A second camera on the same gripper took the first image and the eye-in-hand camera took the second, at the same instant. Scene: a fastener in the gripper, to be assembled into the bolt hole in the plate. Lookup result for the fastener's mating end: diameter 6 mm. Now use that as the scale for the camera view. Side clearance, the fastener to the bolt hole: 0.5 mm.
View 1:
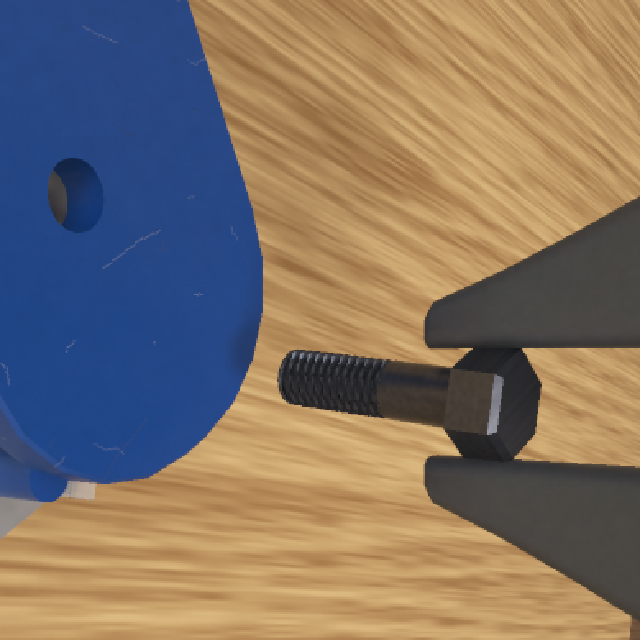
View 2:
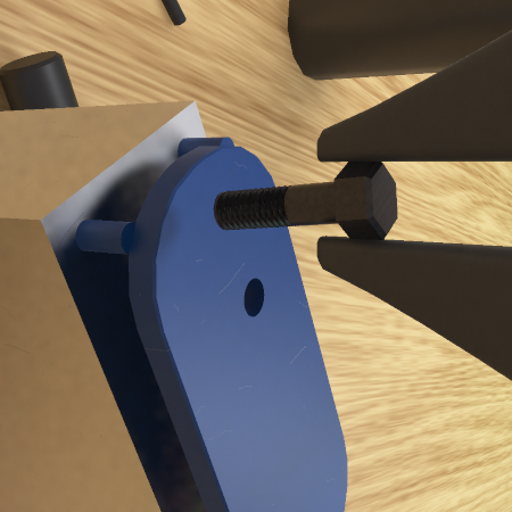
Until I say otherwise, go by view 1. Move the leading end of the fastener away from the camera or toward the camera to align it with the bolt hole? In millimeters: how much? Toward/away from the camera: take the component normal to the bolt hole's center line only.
21 mm toward
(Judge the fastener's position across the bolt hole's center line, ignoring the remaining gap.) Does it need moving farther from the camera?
No.
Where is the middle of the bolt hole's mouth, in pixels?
(76, 195)
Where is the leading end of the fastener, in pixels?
(293, 376)
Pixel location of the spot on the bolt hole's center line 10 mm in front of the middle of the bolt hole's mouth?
(155, 186)
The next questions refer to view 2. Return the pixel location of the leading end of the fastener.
(224, 210)
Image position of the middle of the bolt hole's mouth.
(254, 297)
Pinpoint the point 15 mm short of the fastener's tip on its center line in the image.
(313, 204)
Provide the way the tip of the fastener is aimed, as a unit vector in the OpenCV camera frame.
[-0.83, 0.09, 0.55]
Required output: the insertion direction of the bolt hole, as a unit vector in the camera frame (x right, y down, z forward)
[-0.84, -0.01, 0.55]
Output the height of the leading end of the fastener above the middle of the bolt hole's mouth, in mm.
8
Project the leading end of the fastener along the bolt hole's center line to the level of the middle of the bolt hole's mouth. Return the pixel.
(178, 209)
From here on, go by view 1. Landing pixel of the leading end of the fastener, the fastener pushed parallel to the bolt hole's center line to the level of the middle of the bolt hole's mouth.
(230, 375)
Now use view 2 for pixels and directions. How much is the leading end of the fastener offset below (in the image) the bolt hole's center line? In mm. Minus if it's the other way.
-14
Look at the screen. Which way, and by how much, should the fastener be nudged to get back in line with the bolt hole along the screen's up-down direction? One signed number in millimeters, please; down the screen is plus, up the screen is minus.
+14 mm
